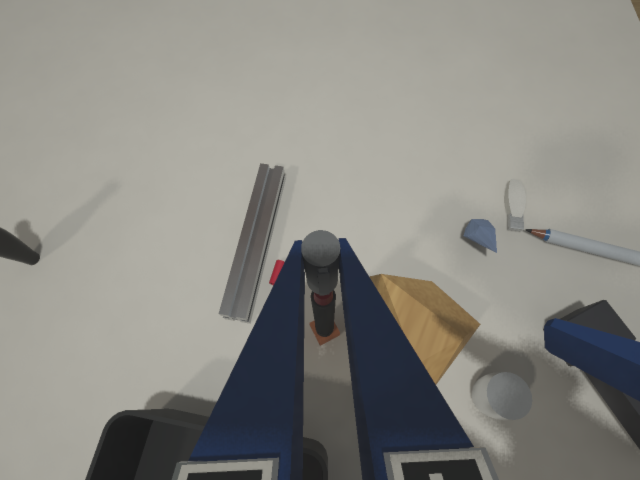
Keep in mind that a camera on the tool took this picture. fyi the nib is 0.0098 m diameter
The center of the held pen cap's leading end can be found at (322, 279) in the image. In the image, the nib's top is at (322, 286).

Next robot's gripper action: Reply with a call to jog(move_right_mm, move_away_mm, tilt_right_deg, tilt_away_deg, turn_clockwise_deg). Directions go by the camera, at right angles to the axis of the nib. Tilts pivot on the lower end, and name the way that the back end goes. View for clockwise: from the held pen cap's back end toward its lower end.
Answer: jog(0.1, 0.0, 0, 0, 0)
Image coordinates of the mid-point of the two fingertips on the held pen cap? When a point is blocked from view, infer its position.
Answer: (321, 256)
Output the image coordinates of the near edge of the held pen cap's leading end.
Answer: (322, 294)
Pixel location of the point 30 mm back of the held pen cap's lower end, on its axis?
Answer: (321, 256)
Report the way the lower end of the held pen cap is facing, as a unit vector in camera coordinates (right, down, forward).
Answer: [0.02, 0.38, 0.92]
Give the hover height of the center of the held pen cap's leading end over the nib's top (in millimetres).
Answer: 11.2 mm
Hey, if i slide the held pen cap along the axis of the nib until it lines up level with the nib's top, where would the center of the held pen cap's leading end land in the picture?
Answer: (322, 286)
